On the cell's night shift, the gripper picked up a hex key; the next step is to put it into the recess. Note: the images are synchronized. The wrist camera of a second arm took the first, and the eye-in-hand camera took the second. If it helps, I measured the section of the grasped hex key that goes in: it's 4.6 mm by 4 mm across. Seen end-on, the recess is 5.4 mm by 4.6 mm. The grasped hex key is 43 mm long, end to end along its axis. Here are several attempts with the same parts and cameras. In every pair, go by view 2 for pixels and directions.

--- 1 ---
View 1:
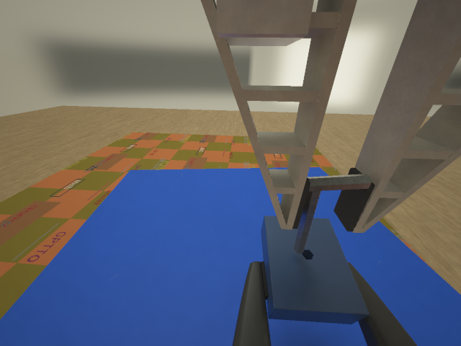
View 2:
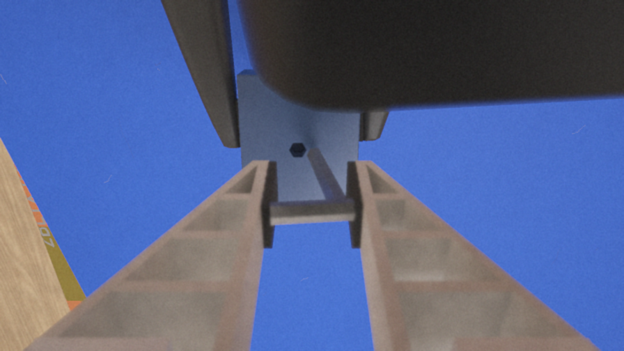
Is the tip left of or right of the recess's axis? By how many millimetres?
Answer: Right, 5.0 mm
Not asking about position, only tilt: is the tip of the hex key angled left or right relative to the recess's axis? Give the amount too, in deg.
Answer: Left, 7°
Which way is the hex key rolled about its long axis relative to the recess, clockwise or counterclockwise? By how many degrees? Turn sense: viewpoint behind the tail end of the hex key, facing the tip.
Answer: 0°
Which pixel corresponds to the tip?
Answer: (314, 154)

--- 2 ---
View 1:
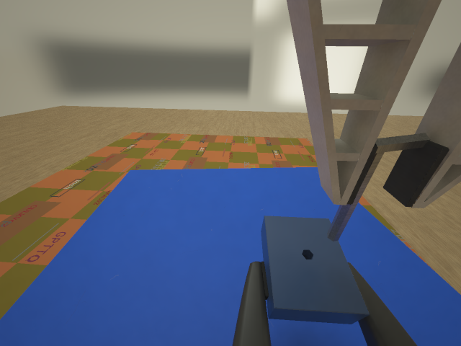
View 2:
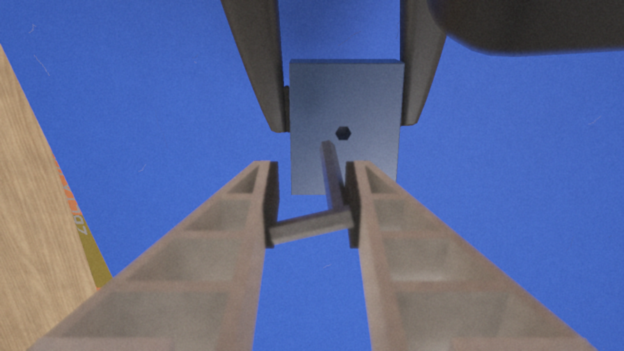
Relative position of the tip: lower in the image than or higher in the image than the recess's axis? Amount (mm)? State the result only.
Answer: Lower, 0.2 mm
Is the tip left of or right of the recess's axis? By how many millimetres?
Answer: Left, 5.7 mm
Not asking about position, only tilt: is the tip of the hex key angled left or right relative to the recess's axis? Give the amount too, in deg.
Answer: Left, 2°
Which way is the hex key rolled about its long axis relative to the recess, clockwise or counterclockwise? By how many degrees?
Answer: Counterclockwise, 14°
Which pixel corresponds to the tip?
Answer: (326, 146)

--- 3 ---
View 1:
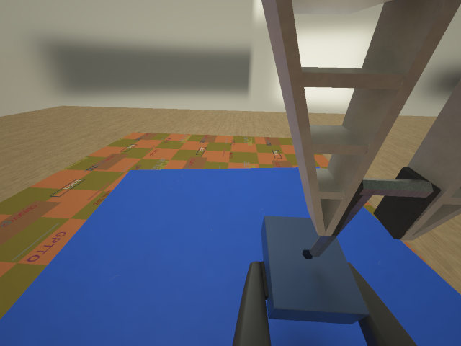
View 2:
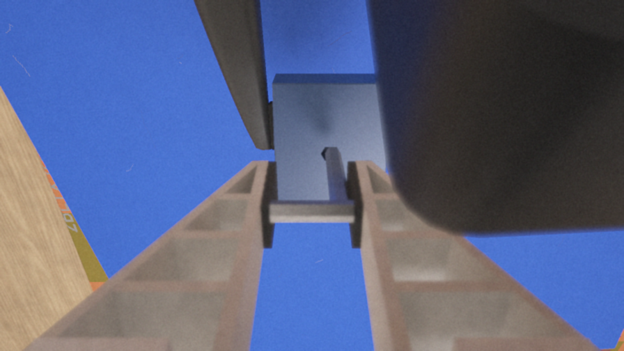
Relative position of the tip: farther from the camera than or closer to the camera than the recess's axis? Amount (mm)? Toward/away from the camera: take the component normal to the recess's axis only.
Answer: Closer, 3.4 mm
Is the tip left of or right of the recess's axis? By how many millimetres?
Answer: Right, 1.1 mm
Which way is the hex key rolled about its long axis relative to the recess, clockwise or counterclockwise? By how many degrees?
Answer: 0°
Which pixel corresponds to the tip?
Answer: (332, 153)

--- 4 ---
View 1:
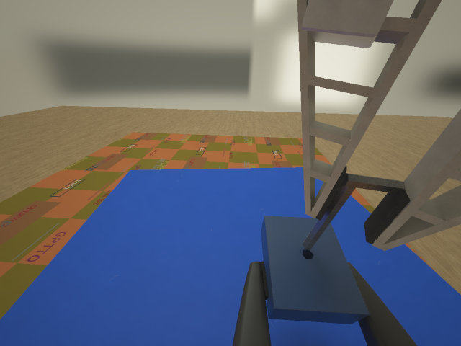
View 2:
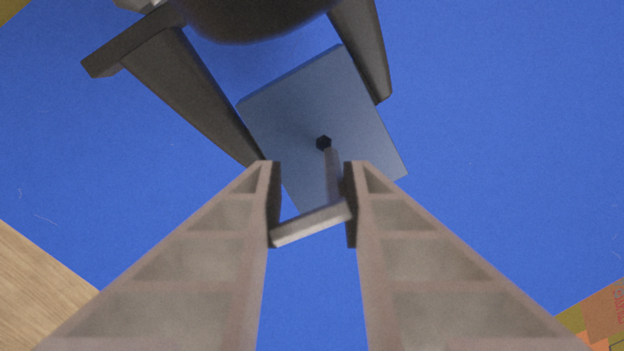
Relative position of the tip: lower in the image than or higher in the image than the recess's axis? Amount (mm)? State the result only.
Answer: Lower, 2.3 mm
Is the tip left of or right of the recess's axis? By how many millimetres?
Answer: Right, 1.7 mm
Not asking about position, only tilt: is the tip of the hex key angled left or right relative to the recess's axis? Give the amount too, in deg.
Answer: Right, 3°
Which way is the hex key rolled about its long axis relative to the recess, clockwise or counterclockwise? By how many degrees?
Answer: Clockwise, 5°
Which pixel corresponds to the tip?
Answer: (330, 153)
